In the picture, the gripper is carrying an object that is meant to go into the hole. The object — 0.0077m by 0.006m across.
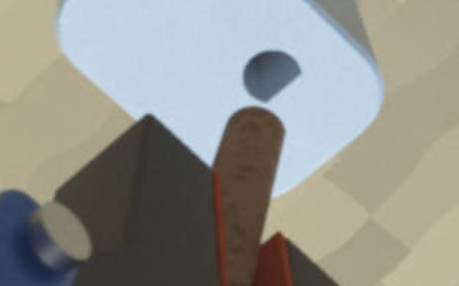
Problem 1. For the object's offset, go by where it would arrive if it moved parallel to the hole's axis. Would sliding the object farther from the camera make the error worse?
No
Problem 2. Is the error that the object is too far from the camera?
No
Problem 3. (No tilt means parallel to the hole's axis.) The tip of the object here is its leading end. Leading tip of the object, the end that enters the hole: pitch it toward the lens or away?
Toward the lens
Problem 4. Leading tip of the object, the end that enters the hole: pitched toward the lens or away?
Away
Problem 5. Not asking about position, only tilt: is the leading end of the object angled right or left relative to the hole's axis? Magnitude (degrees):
Right, 10.0 degrees
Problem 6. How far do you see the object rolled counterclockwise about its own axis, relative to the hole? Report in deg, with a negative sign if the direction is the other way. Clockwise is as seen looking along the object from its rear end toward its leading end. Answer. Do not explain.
-1.1
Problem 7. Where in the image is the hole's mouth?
(272, 76)
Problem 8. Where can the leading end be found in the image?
(255, 134)
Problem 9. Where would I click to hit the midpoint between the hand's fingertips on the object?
(200, 241)
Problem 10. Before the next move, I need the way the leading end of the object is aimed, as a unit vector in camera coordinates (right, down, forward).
[0.20, -0.28, 0.94]
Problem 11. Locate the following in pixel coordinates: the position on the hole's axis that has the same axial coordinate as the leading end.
(283, 148)
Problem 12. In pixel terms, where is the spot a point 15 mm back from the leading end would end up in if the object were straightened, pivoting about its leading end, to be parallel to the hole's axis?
(263, 204)
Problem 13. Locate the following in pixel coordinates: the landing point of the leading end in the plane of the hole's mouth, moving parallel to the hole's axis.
(246, 63)
